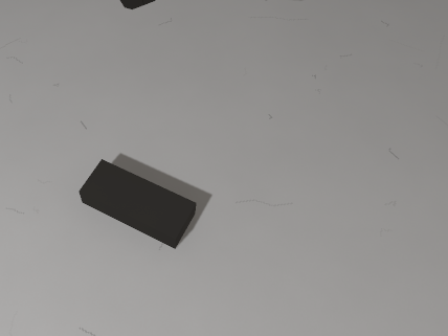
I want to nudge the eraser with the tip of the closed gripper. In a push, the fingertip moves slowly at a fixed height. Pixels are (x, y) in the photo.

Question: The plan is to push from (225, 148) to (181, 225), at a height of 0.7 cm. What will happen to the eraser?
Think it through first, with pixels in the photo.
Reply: In the photo, it goes mostly down.
The center of mass is at (137, 202).
The push's line passes right of the center of mass.
Pushing down, right of the center of mass, turns it clockwise.
Answer: It slides, and turns clockwise by about 25° (seen from above).
